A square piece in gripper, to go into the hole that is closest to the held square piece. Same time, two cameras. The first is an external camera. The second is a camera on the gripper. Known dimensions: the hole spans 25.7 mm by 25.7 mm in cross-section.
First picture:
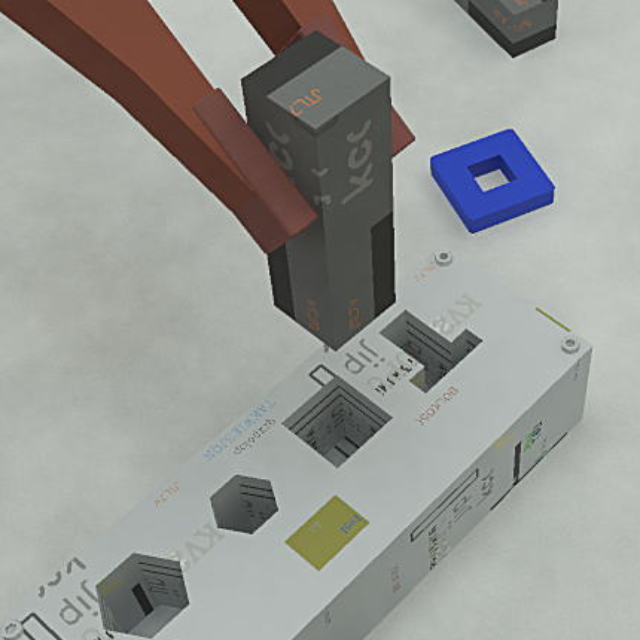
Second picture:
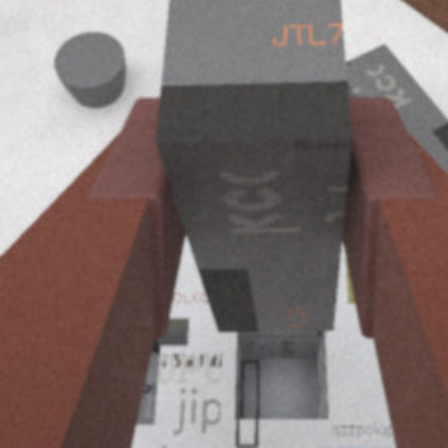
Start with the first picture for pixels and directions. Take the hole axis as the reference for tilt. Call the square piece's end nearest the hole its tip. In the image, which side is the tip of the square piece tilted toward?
Left

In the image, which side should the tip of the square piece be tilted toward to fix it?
Right

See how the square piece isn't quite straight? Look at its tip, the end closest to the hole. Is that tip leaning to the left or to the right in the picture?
Left

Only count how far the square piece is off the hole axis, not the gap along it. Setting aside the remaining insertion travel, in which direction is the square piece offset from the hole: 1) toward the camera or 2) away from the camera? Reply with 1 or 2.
1

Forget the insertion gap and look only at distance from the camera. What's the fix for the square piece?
Move it away from the camera.

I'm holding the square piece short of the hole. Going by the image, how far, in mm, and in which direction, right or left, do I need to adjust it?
5 mm, left

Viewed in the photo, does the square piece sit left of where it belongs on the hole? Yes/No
No

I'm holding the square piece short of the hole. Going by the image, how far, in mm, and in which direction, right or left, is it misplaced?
5 mm, right

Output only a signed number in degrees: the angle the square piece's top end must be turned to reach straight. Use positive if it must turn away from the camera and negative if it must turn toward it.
-2

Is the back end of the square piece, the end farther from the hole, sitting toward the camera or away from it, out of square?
Away from it
